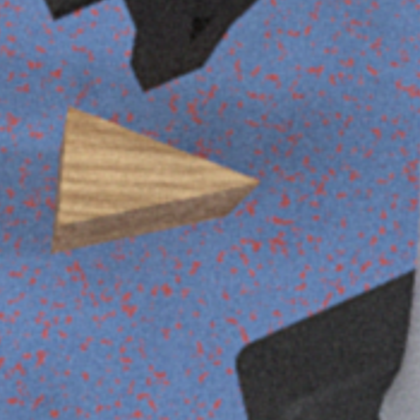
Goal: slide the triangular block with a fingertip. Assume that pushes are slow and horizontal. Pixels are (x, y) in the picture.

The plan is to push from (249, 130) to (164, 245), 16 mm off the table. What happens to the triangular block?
It slides, and turns clockwise by about 60° (seen from above).
